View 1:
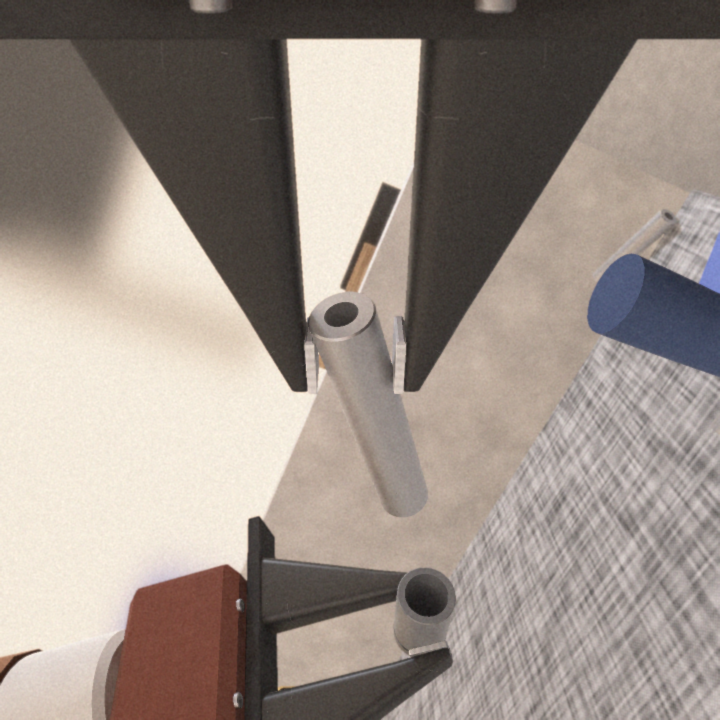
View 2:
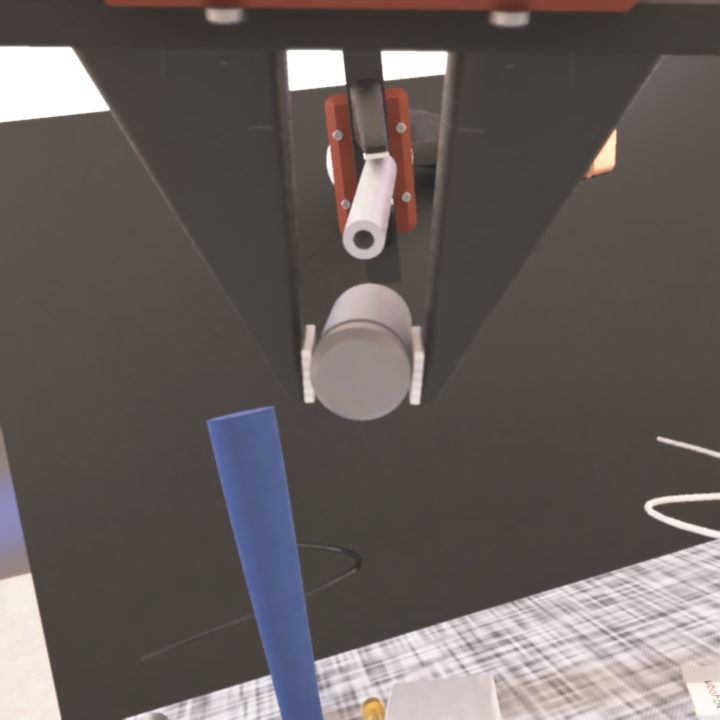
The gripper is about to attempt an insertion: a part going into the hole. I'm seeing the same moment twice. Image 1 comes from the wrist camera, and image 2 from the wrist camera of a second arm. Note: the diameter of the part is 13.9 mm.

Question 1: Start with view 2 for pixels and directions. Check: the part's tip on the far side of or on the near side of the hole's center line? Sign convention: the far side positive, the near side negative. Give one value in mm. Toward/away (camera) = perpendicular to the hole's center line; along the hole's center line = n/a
-7.7
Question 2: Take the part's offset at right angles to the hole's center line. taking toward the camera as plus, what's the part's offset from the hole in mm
+7.7 mm
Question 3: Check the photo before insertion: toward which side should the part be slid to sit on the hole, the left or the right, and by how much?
The right, 8.6 mm
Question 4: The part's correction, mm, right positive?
8.6 mm
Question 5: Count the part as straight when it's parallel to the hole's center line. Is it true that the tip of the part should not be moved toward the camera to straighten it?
No
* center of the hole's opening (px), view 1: [426, 594]
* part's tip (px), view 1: [403, 495]
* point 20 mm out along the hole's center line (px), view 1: [431, 567]
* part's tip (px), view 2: [363, 239]
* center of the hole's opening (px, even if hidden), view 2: [370, 322]
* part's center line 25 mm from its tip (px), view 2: [370, 210]
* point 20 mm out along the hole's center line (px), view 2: [375, 299]
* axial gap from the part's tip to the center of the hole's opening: 54.6 mm
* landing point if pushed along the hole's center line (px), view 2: [345, 283]
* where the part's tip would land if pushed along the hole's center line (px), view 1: [395, 580]
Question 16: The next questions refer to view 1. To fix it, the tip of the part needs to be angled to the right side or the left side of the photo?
It needs to be angled to the left side.
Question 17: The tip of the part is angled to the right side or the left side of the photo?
It is angled to the right side.
